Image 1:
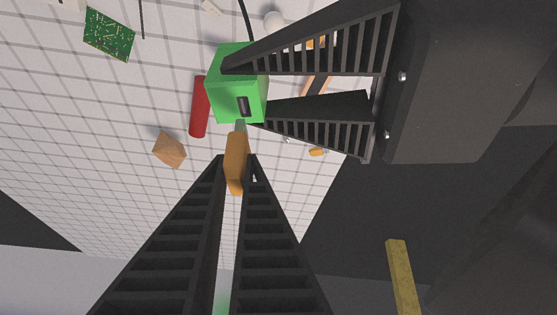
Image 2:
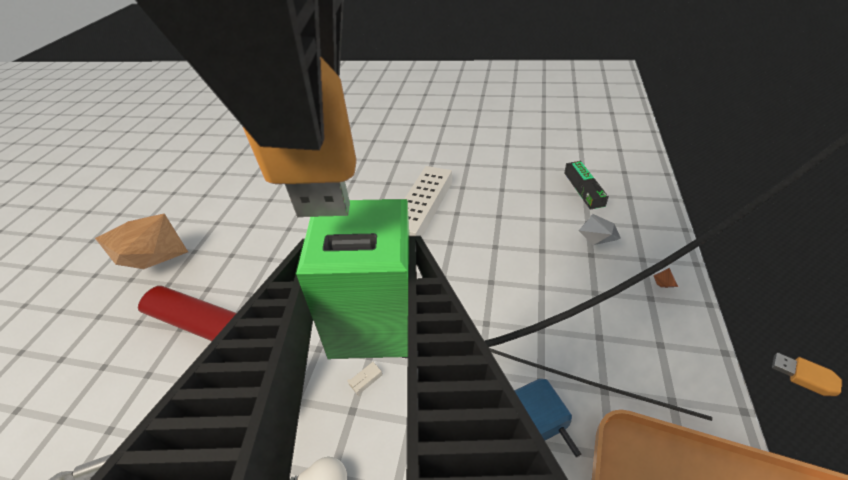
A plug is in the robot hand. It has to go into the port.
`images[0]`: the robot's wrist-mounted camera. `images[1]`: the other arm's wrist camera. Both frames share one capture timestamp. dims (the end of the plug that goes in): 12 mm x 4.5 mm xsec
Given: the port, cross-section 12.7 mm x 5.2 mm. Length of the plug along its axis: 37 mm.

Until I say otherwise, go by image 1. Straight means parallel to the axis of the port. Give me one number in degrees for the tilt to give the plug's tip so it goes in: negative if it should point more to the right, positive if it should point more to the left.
-3°
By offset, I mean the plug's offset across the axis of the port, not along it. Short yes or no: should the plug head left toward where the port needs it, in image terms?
Yes
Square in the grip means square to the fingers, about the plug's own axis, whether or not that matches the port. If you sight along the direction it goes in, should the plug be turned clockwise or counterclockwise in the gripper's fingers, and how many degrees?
Clockwise, 5 degrees
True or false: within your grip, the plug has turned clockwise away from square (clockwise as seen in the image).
False
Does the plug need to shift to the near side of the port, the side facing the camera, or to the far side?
near
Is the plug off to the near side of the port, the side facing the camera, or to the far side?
far
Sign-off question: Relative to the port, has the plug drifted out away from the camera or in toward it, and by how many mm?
Out away from the camera, 4.6 mm
